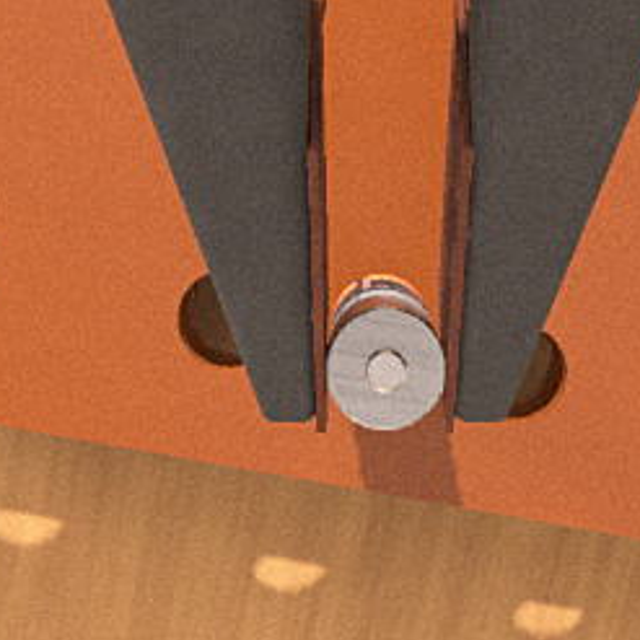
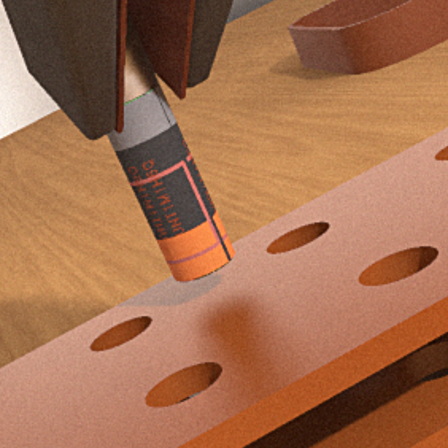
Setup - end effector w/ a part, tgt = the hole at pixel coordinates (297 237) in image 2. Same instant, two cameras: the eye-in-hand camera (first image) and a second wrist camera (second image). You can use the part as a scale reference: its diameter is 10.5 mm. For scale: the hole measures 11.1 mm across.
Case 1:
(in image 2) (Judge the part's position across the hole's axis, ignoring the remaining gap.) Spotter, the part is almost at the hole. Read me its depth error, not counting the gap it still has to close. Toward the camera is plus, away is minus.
+7.7 mm
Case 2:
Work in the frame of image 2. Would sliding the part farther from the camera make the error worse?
No
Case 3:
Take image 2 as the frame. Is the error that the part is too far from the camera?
No
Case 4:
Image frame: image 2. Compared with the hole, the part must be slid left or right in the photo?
Right
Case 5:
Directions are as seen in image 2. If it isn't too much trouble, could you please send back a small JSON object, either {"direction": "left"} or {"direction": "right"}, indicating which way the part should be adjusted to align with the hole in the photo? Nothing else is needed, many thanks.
{"direction": "right"}
